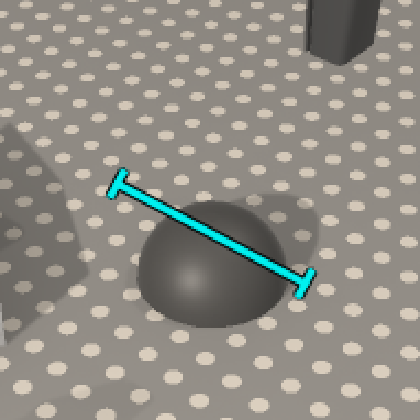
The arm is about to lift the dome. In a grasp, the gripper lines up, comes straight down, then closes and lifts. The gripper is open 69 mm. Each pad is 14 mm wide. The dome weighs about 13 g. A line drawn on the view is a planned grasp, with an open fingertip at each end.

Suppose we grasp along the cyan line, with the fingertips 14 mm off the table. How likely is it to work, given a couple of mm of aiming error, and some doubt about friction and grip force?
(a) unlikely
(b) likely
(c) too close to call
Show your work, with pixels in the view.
Open fingertips: [117, 183] and [305, 283]
Way in: clear.
The fingers overlap it by 7 mm from their tips.
They meet a corner or a slope.
That's too steep for friction to hold.
Answer: a
